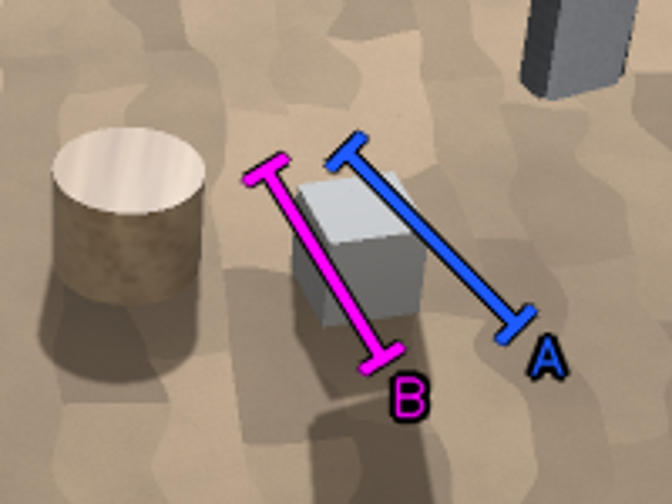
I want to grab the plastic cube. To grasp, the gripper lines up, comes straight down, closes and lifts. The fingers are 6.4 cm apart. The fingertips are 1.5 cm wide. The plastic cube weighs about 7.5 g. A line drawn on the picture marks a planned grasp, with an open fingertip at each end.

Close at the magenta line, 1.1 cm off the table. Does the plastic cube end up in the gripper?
Yes
